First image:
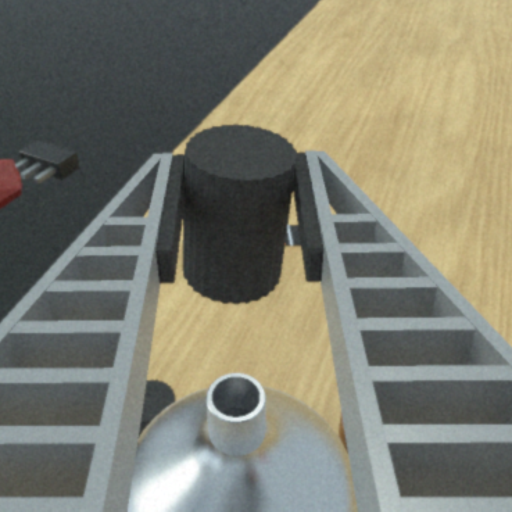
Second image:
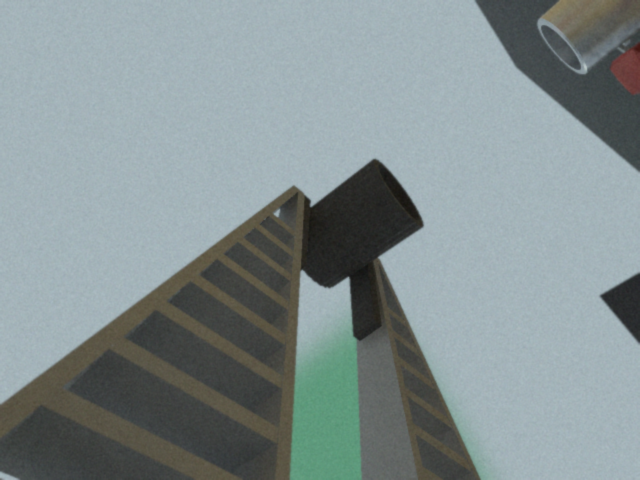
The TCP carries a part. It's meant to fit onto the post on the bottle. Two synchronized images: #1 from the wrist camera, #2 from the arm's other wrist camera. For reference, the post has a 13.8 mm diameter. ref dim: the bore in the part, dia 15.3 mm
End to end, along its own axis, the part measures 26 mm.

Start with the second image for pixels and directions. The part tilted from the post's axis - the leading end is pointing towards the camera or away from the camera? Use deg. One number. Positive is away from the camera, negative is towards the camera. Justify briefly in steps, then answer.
Leading end at [399, 192]
20 mm back along its center line: [330, 241]
If it were straight, that would be at [335, 245]
The difference has a component of 1.1 px towards the camera
At about 1.57 px/mm, that's 1.1 / 1.57 = 0.7 mm
Its rear end leans asin(0.7 / 20) = 2° that way, so its leading end points away from the camera
So: +2

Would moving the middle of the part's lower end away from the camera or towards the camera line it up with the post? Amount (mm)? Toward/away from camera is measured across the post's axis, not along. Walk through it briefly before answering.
The second image: leading end at [399, 192], post at [560, 47]
The first image: leading end at [231, 269], post at [235, 396]
Let g be the gap along the axis, d the offset away from the second image's camera, and s the offset downward in the second image
s ≈ 1.4 mm
In the second image it looks 39.5 mm out along the axis: 0.98 g + 0.21 d = 39.5
In the first image it looks 22.7 mm out along the axis: 0.62 g + 0.72 d - 0.31 s = 22.7
Solving: g = 41.0 mm, d = -3.2 mm
So: Away, 3.2 mm

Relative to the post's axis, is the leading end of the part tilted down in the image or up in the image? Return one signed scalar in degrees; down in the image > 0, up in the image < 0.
+4
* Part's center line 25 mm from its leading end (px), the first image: [240, 155]
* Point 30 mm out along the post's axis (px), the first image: [233, 300]
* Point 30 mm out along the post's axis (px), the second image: [435, 153]
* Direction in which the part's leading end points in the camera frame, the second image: [0.75, -0.55, -0.36]
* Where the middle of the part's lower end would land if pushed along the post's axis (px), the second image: [568, 50]
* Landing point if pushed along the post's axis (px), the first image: [235, 408]
